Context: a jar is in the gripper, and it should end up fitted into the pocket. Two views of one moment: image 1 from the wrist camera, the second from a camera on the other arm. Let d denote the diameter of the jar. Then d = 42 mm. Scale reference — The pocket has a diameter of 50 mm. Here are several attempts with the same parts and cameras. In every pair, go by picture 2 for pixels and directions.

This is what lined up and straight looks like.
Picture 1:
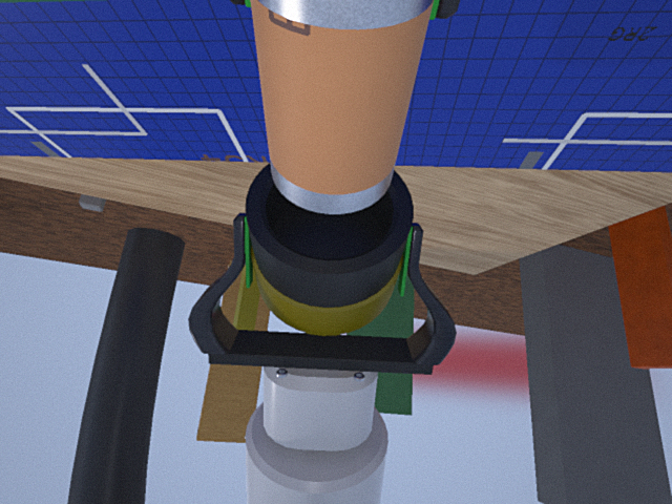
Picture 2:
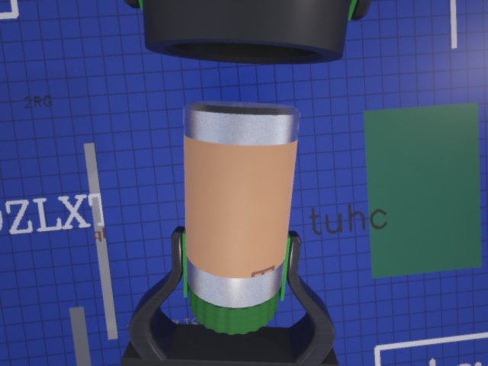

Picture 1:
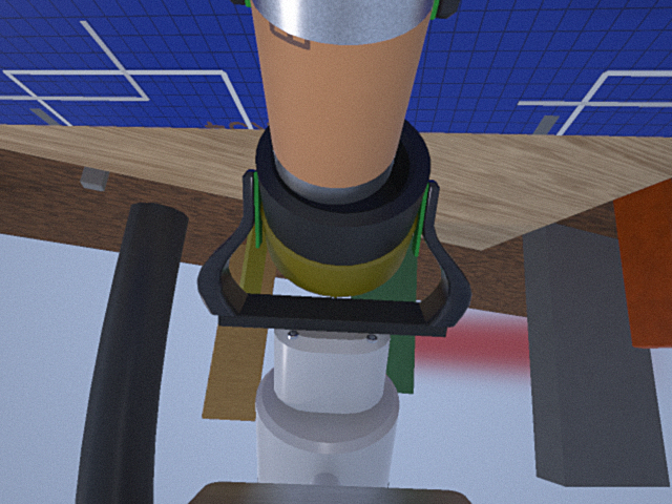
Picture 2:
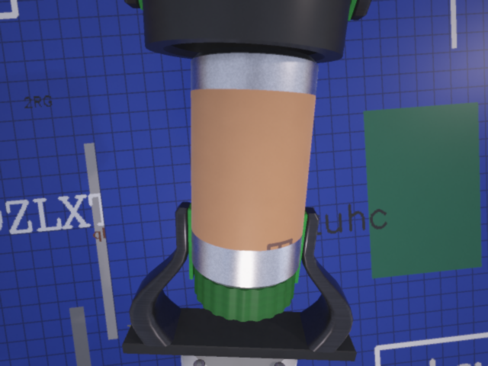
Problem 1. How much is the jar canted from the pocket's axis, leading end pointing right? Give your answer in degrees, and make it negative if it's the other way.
0
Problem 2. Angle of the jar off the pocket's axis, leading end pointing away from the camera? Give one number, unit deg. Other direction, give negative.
4
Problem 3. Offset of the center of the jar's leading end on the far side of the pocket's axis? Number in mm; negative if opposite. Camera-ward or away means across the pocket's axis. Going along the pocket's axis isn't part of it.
-4
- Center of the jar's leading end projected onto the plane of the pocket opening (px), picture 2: [255, 54]

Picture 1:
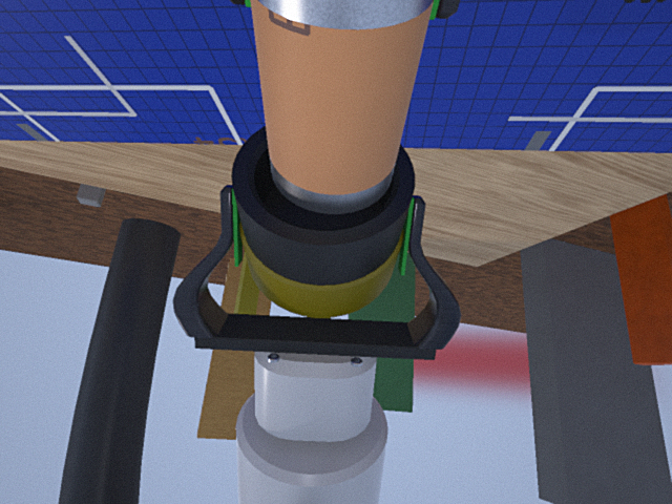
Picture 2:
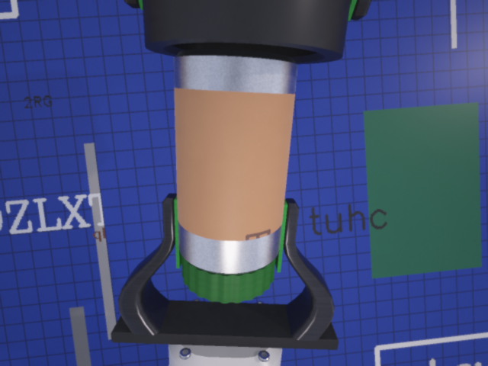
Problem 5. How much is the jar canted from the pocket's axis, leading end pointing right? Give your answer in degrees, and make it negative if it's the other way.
0
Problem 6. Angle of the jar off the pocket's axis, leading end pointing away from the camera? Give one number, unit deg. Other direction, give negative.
0
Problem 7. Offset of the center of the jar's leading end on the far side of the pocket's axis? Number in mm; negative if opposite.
-1
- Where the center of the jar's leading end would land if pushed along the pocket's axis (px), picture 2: [236, 54]
